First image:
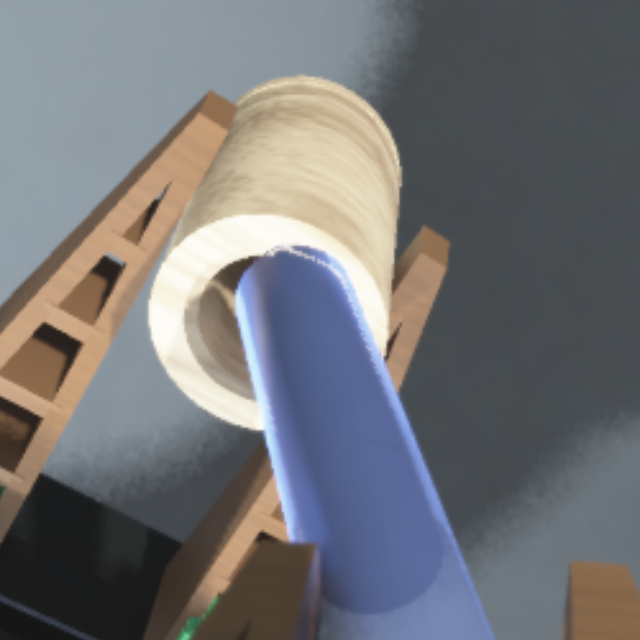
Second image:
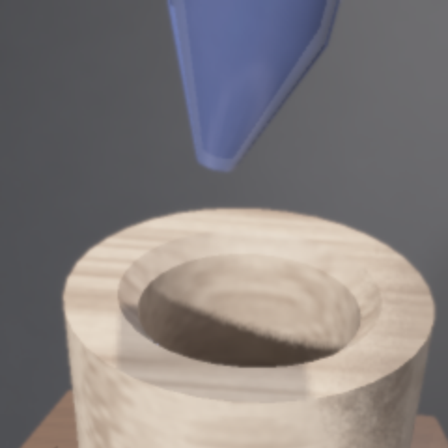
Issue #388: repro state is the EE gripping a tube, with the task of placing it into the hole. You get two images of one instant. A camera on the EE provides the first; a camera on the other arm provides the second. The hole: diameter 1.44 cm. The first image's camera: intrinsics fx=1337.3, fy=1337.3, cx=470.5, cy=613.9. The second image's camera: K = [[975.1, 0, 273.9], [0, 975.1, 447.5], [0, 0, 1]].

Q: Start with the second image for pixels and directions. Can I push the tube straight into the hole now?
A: No. Tilt the tube's tail end 12° to the left and 6° toward the viewer, pivoting on its tip. Shift the tube 2 mm to the right and 9 mm toward the viewer. Then guide it straight in.
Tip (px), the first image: x=281, y=257
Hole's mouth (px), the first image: x=269, y=328
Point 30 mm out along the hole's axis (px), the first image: x=229, y=496
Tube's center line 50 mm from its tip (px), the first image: x=384, y=583
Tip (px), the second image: x=216, y=163
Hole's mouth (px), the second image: x=250, y=291
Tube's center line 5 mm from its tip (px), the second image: x=233, y=90
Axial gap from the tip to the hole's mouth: 4 mm
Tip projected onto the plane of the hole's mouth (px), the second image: x=215, y=222
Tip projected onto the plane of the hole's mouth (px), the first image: x=286, y=238
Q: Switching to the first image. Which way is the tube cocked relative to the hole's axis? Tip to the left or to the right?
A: Left
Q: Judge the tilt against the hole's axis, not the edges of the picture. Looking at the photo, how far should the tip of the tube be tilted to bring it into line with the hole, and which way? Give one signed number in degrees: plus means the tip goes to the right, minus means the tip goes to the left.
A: 13°
